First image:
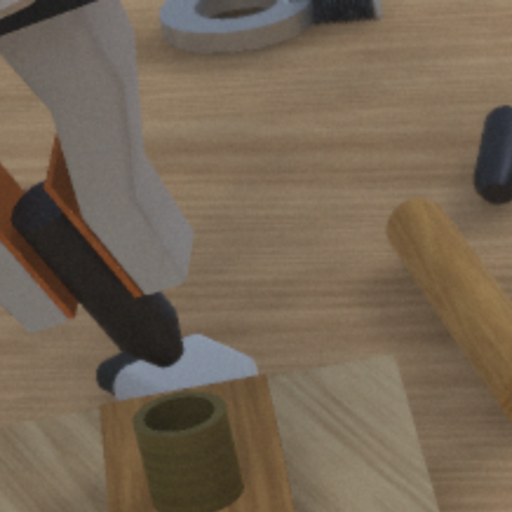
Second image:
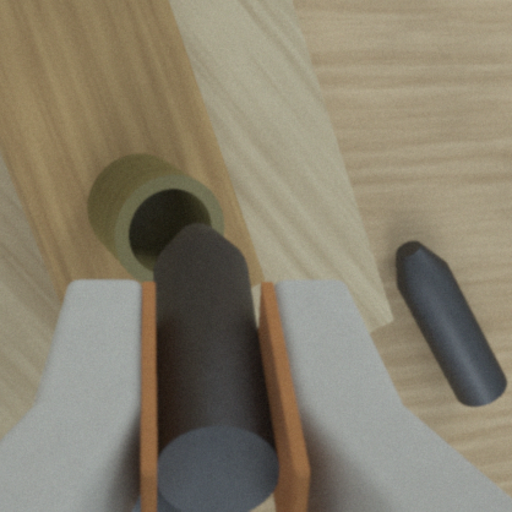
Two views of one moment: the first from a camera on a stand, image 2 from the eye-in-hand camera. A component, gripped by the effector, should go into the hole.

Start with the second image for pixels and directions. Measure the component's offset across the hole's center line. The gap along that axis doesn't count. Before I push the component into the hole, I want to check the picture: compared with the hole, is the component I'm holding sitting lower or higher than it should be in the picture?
higher
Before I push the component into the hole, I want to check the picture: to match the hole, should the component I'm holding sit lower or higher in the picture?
lower
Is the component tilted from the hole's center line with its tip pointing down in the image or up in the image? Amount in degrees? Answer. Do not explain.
18° up
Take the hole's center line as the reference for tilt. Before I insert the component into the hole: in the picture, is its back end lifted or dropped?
Dropped
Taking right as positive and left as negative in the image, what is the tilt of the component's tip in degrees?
16°
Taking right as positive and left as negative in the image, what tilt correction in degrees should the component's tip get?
-16°
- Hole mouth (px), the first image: [179, 413]
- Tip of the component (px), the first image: [169, 355]
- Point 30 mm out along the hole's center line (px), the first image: [141, 256]
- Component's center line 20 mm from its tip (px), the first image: [103, 277]
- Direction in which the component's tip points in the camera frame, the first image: [0.38, 0.56, 0.74]
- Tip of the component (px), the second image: [198, 241]
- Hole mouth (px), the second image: [170, 231]
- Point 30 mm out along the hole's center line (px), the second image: [257, 302]
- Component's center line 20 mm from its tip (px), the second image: [206, 346]
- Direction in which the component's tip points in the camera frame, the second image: [0.00, -0.41, 0.91]
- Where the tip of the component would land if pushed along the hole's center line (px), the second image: [171, 221]
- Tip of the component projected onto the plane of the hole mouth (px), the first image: [182, 409]
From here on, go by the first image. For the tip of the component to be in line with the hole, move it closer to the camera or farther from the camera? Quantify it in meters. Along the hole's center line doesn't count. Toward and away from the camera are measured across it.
0.001 m closer
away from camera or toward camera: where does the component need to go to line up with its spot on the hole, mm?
toward camera, 1 mm
